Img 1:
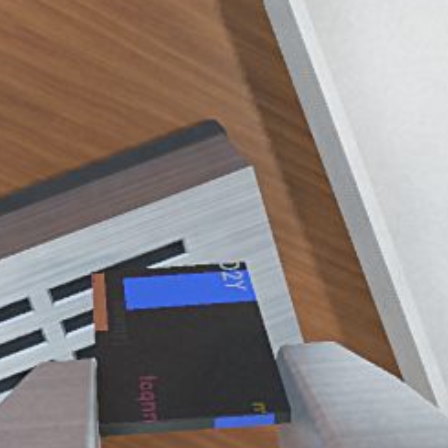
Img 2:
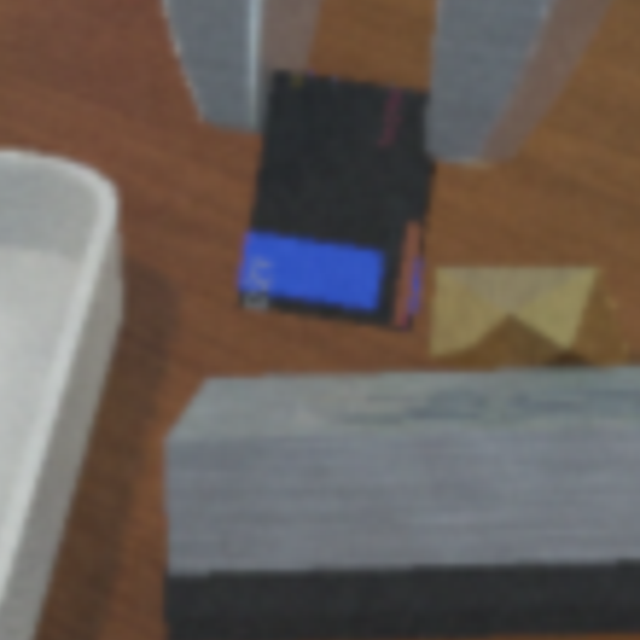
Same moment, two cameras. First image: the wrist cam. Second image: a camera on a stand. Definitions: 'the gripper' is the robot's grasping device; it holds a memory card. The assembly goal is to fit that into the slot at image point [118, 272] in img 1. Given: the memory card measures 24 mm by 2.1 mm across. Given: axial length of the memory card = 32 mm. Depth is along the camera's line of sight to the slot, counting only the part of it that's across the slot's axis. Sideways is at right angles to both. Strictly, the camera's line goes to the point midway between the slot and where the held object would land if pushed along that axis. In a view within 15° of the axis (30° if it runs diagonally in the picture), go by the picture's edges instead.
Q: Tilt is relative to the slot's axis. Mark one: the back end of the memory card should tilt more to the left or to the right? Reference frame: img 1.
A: right

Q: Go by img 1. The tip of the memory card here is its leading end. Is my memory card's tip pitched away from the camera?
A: No.

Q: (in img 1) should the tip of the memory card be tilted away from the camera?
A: yes

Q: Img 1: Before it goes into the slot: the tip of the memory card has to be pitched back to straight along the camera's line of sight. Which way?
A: Away from the lens

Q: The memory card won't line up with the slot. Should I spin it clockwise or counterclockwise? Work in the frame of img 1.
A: Spin it 14° counterclockwise.

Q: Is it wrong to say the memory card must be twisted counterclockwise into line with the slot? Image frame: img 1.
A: No

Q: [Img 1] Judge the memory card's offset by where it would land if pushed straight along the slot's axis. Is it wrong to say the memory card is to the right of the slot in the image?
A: No

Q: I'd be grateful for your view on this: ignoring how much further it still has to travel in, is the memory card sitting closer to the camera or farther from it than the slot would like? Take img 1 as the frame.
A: closer

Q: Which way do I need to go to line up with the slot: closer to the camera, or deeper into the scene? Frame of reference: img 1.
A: Deeper into the scene.
